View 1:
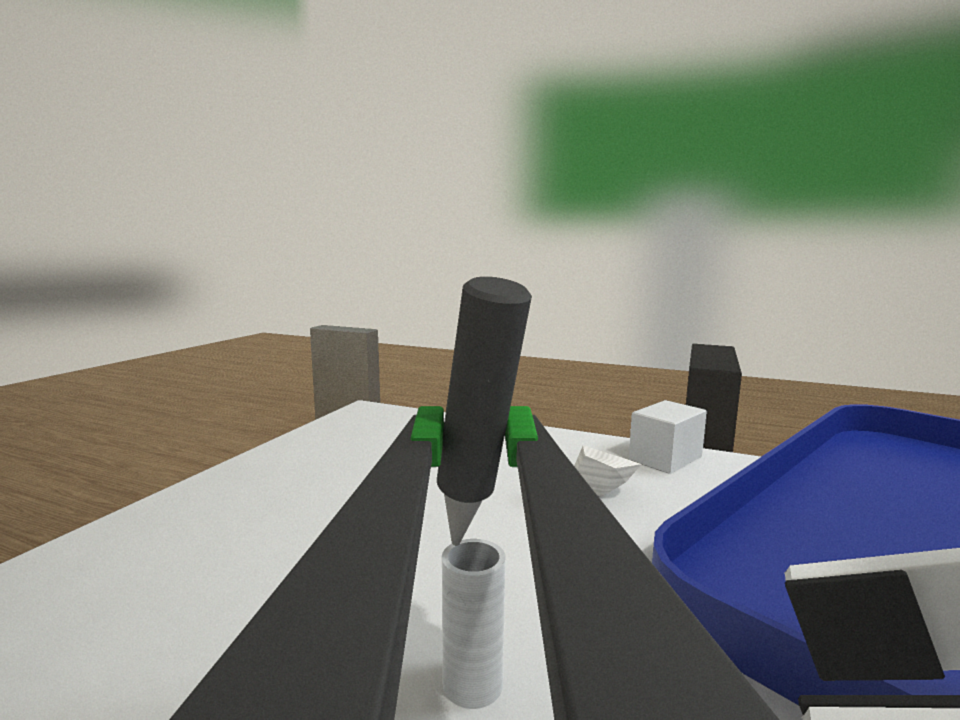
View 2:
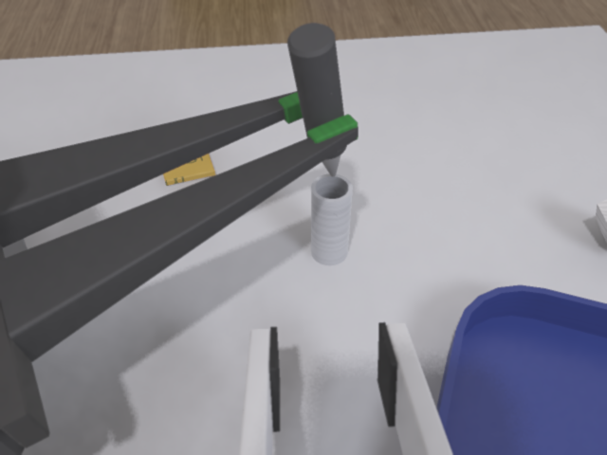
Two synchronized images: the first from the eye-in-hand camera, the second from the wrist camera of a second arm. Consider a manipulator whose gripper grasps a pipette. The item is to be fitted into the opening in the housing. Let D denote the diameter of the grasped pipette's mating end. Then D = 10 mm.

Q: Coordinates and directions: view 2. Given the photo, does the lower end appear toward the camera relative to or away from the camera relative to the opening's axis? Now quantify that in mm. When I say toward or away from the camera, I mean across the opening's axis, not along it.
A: away, 5.1 mm

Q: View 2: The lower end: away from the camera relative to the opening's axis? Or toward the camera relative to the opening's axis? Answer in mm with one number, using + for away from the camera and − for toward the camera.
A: 5.1

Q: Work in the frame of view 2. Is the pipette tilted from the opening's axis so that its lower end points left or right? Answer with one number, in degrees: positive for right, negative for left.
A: 6.8

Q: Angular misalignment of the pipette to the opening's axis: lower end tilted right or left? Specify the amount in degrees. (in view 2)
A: right, 6.8 deg

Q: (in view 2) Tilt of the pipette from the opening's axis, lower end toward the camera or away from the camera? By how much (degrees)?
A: away, 13.5 deg
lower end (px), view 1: (455, 542)
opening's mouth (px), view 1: (473, 556)
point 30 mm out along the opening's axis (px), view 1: (474, 431)
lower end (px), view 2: (333, 174)
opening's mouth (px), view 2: (331, 187)
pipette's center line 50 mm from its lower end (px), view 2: (316, 72)
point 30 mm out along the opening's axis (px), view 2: (334, 117)
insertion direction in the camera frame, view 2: [0.01, 0.69, 0.73]
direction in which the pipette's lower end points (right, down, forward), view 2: [0.14, 0.50, 0.86]
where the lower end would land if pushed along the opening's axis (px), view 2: (333, 177)
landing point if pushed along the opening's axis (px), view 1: (455, 548)

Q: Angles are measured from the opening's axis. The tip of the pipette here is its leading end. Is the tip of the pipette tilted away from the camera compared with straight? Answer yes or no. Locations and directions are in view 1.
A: yes
